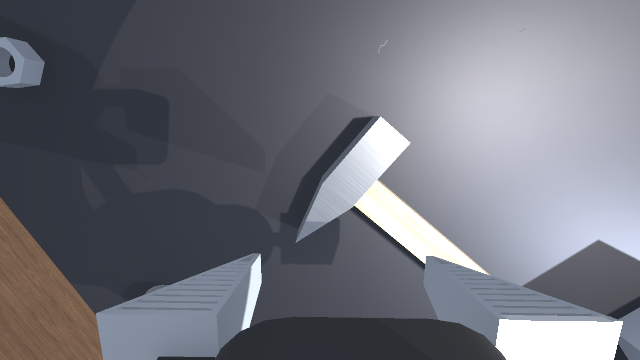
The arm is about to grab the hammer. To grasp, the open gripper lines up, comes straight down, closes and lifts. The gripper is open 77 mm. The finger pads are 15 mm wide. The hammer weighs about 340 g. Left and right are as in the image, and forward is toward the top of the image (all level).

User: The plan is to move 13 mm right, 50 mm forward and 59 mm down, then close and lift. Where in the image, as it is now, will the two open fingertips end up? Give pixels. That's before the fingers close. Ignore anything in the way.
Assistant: (297, 148) and (421, 149)

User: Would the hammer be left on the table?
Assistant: No.

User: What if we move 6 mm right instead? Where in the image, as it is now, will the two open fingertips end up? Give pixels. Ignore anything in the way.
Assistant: (274, 268) and (437, 270)

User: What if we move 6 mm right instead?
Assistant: (272, 268) and (436, 270)
